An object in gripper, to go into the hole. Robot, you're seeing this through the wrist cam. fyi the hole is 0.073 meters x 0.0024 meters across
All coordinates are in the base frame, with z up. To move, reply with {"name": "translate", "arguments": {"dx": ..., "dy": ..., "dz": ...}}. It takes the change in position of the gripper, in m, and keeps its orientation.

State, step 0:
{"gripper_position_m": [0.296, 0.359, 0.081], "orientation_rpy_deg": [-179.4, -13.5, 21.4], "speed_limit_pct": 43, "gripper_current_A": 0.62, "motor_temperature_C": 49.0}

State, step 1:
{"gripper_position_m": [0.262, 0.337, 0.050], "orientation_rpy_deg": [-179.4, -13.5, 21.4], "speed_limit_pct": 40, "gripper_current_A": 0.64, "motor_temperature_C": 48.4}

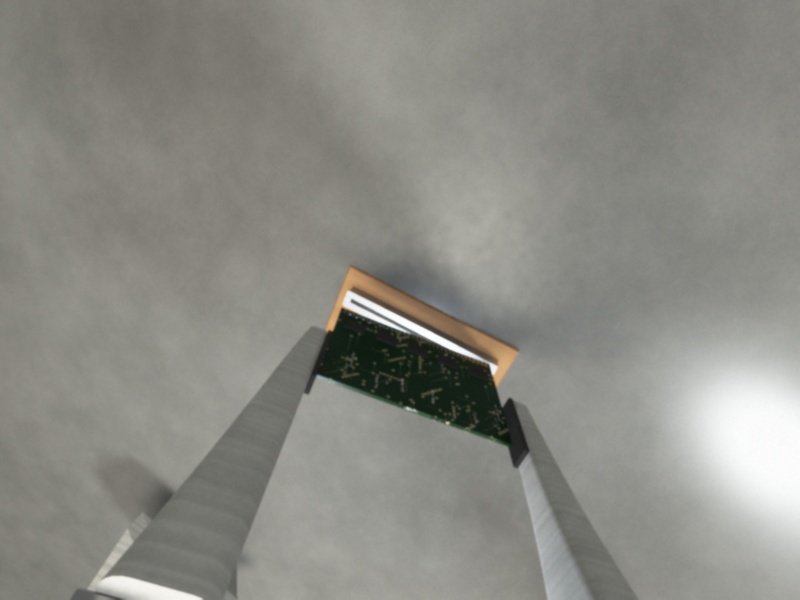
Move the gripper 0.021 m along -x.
{"name": "translate", "arguments": {"dx": -0.021, "dy": 0.000, "dz": 0.000}}
